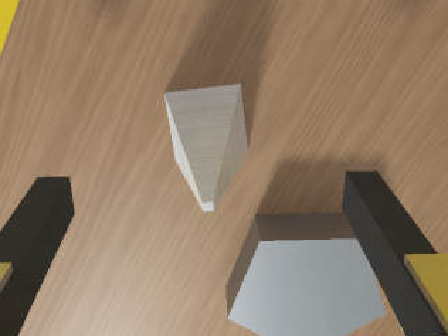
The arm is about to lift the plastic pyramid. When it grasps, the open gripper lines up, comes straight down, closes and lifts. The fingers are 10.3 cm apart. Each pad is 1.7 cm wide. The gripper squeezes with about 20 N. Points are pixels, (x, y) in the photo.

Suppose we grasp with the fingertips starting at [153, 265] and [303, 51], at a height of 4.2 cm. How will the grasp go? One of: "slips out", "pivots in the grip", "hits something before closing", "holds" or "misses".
holds
